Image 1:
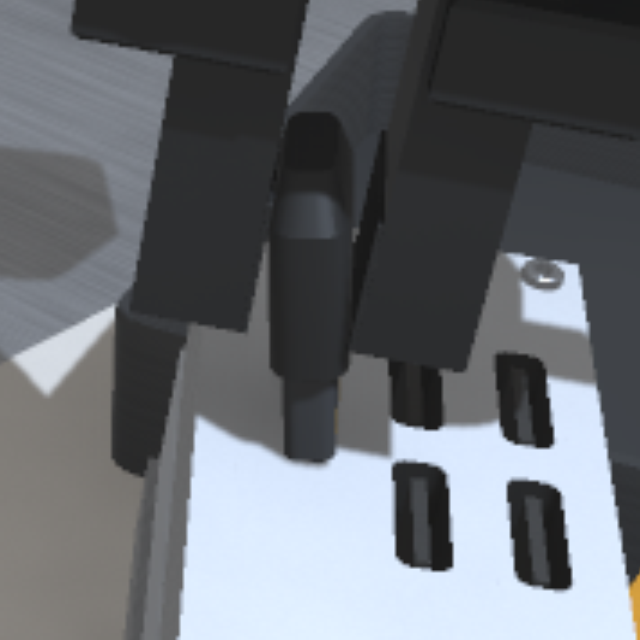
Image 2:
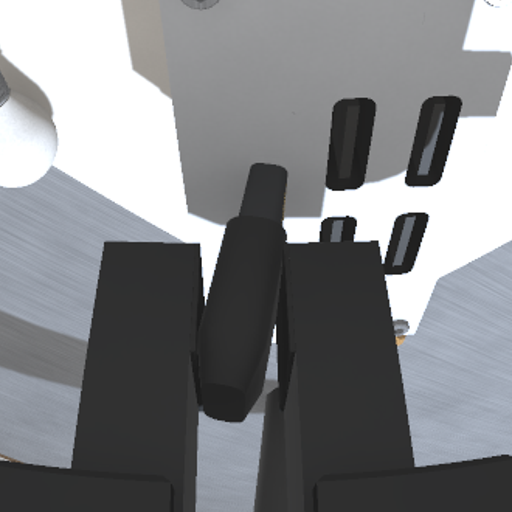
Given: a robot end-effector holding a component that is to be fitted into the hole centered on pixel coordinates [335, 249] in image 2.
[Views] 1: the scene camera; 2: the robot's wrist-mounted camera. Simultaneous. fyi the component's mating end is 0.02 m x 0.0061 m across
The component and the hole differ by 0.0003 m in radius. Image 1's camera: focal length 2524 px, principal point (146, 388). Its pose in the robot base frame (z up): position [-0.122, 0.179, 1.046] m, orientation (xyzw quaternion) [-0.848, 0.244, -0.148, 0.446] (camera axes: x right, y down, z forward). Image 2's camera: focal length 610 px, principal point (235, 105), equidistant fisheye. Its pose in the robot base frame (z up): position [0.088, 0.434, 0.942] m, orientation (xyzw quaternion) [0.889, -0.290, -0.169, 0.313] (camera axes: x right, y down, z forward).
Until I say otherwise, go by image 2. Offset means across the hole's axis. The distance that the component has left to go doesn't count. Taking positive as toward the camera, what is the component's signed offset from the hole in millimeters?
+16.7 mm

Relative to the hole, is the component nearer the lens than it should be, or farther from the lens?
Nearer

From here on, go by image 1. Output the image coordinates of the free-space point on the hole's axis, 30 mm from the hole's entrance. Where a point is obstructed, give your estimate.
(481, 294)

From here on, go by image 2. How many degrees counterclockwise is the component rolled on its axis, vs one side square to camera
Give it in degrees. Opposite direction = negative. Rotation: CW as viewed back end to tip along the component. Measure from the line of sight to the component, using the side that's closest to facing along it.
5.3

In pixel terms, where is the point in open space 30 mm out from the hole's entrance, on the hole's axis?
(352, 395)

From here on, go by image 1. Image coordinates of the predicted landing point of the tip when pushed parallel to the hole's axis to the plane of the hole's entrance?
(311, 419)

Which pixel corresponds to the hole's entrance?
(422, 514)

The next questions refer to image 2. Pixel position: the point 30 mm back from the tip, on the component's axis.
(232, 361)

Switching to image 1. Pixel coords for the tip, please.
(312, 414)

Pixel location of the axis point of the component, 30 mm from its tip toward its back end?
(311, 193)

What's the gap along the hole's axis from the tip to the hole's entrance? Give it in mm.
0.7 mm

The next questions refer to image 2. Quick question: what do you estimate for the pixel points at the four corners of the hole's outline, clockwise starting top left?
(321, 217), (358, 215), (346, 277), (314, 279)

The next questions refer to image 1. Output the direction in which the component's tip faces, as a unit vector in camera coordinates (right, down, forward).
[0.04, 0.83, 0.55]

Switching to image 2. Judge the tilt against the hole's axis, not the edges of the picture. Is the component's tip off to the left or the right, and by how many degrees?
The right, 10.9°

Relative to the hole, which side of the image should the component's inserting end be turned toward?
Left

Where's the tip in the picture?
(267, 203)

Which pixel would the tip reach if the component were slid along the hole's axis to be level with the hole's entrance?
(267, 200)

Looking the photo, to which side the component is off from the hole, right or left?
Left

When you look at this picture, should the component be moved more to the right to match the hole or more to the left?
right
